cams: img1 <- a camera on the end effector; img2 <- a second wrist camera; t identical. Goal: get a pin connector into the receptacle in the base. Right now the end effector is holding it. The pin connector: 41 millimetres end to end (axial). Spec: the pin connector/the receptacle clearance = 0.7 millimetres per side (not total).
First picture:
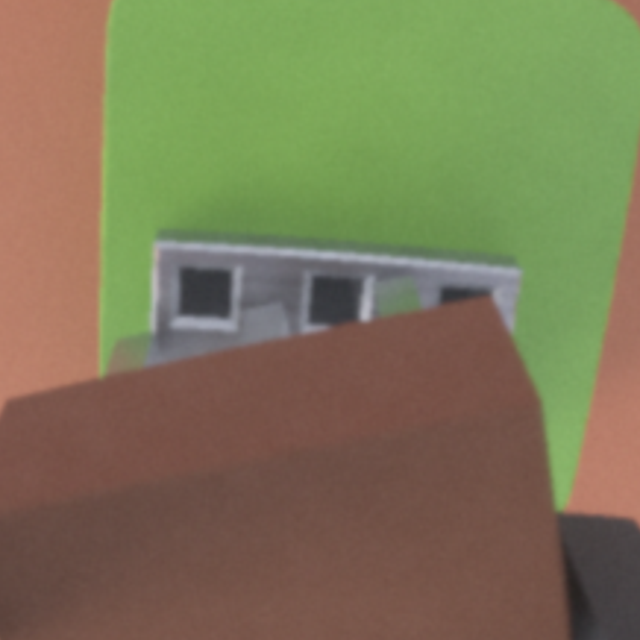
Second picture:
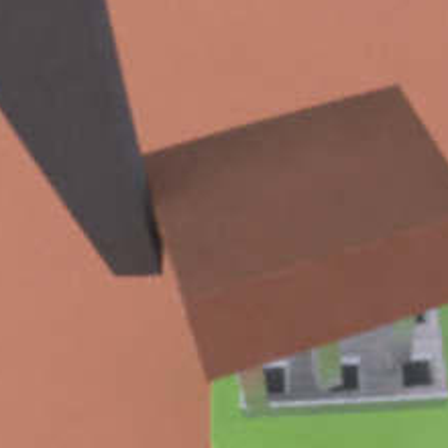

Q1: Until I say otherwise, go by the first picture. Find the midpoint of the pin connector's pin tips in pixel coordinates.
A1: [281, 383]

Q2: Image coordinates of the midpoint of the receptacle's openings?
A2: [330, 364]

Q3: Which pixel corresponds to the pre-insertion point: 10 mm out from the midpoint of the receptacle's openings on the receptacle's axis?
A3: [336, 409]

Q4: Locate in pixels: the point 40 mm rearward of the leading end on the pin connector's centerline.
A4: [281, 626]

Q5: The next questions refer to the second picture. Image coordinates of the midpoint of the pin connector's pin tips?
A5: [314, 348]

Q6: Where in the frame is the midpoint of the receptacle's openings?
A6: [341, 342]

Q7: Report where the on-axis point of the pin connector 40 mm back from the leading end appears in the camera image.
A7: [301, 184]

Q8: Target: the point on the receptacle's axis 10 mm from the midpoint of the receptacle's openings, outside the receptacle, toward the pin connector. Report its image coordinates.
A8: [341, 310]

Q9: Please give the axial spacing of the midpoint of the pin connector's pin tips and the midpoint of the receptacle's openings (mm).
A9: 1.4 mm

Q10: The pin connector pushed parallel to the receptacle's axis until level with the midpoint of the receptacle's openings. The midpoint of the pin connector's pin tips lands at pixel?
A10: [314, 352]

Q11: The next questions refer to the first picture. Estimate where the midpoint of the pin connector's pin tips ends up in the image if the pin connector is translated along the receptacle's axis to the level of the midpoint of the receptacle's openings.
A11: [281, 377]

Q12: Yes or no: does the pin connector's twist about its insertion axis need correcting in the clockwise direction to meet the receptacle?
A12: Yes

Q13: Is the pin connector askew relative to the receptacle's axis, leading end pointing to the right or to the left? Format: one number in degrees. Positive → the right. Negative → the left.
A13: 1

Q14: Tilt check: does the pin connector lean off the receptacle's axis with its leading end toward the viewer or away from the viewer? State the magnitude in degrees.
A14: Away, 1°

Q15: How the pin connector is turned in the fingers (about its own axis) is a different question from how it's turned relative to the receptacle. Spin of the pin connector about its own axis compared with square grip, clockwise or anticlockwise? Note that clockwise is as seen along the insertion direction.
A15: Anticlockwise
